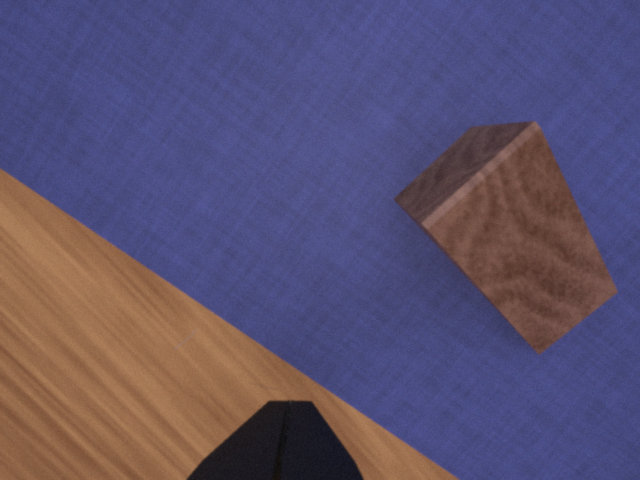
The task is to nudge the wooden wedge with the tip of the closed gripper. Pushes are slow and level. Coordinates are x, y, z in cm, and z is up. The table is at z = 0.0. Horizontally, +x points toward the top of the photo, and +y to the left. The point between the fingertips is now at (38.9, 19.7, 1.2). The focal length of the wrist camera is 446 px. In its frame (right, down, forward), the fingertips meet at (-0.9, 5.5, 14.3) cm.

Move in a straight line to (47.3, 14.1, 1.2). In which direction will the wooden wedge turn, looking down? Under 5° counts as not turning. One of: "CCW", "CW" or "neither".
CW

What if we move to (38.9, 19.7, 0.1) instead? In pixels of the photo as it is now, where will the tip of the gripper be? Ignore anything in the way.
(293, 392)
